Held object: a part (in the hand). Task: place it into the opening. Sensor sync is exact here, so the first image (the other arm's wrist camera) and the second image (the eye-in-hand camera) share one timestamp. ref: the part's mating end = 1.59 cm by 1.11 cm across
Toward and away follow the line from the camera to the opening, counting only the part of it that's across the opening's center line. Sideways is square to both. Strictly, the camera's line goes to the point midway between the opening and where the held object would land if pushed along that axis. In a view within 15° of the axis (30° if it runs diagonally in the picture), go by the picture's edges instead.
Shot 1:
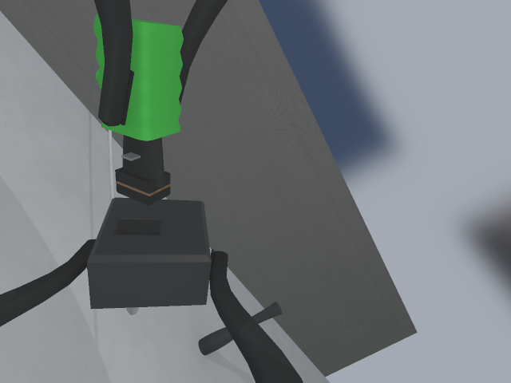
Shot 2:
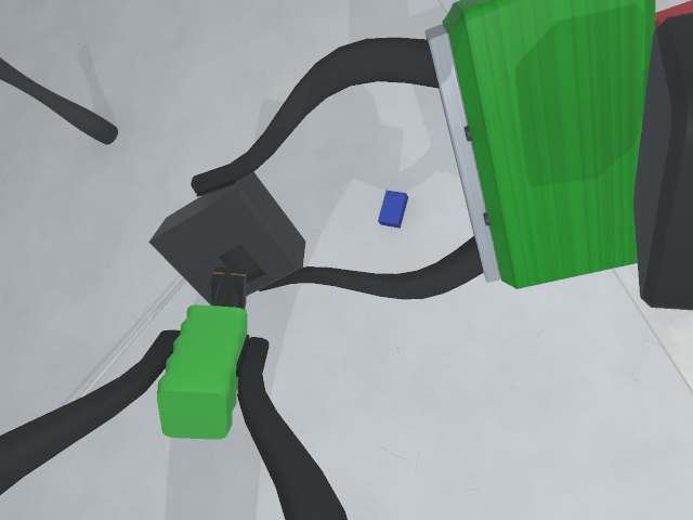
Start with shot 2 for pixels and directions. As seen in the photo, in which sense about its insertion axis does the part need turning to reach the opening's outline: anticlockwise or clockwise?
anticlockwise
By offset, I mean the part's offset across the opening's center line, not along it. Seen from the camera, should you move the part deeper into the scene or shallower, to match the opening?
Deeper
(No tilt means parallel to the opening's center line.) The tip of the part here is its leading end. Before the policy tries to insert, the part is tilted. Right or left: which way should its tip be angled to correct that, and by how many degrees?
Right, 2 degrees
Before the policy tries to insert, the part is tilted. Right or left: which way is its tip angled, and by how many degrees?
Left, 2 degrees
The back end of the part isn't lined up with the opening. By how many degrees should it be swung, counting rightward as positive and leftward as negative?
-2°
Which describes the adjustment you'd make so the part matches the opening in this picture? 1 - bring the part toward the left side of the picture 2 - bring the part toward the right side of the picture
2
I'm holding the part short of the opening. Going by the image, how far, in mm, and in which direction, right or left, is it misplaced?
1 mm, left
